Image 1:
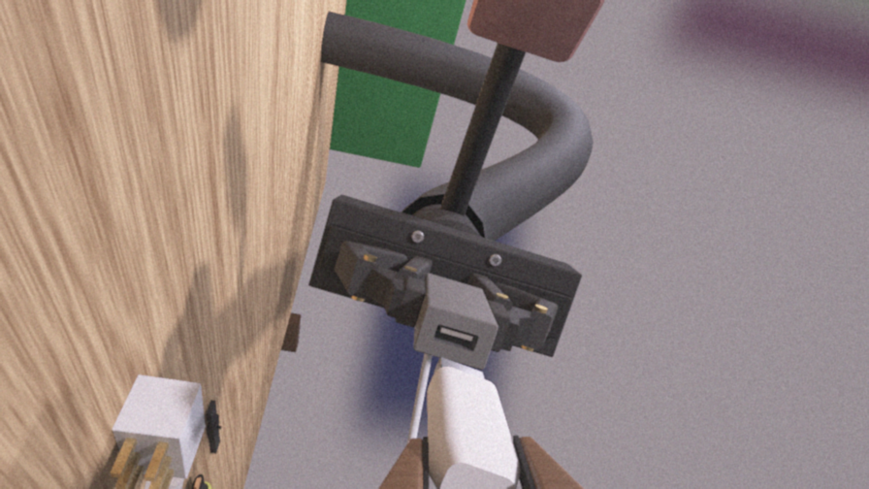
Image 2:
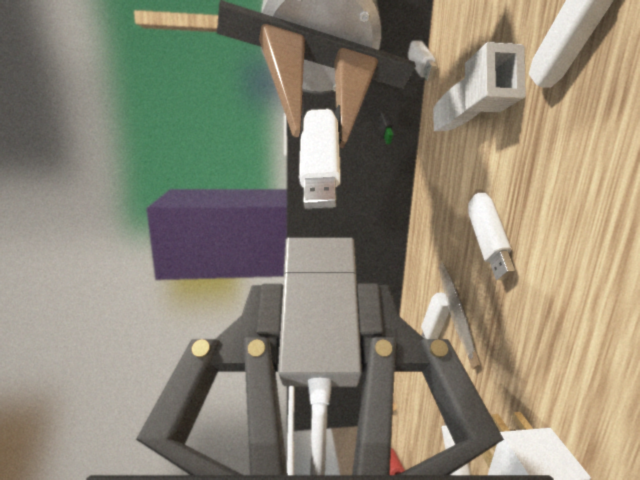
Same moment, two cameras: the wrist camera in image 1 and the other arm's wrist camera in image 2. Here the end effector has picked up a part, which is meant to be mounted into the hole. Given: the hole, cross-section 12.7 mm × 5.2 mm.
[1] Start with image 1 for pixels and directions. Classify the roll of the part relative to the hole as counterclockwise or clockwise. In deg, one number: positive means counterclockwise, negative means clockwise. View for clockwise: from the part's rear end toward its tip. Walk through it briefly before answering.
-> Across its tip, its midline runs from [436, 364] to [480, 380]
Matched to the hole, that would run from [436, 365] to [480, 378]
So it's rolled about 4° clockwise
=> -4

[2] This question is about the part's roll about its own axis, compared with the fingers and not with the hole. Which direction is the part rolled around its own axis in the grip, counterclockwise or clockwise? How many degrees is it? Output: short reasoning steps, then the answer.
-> Across its tip, its midline runs from [436, 364] to [480, 380]
Square in the fingers, that would run from [435, 372] to [481, 371]
So it's rolled about 22° clockwise
=> clockwise, 22 degrees

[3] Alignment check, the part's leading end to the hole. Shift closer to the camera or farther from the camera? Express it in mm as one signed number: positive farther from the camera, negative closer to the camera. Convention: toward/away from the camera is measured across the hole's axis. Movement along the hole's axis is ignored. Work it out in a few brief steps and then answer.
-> Image 1: tip at [458, 372], hole at [455, 338]
Image 2: tip at [320, 204], hole at [319, 249]
Let g be the gap along the axis, d the offset away from image 1's camera, and s the offset to the right in image 1
s ≈ -0.9 mm
In image 1 it looks 8.6 mm out along the axis: 0.33 g + 0.94 d + 0.01 s = 8.6
In image 2 it looks 16.9 mm out along the axis: 0.84 g - 0.48 d + 0.24 s = 16.9
Solving: g = 21.3 mm, d = 1.7 mm
=> -1.7

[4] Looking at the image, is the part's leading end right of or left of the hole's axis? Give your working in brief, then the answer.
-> Tip at [458, 372], hole at [455, 338]
Gap along the axis ≈ 21.2 mm
Pushed straight in, it lands at [453, 343]
Its miss has a component of 3.0 px left
Scale that way ≈ 3.39 px/mm
Offset = 3.0 / 3.39 = 0.9 mm
=> left

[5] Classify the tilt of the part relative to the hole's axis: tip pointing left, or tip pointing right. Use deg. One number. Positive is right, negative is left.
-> 0
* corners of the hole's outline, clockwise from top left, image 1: [438, 323], [479, 335], [473, 352], [432, 340]
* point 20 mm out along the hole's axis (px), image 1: [460, 363]
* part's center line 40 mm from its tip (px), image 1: [472, 456]
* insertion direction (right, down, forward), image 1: [-0.02, -0.16, 0.99]
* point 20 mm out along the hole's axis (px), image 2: [319, 203]
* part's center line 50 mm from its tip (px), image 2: [320, 118]
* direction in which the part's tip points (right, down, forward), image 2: [0.00, 0.83, -0.56]
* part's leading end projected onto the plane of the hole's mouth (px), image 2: [320, 252]
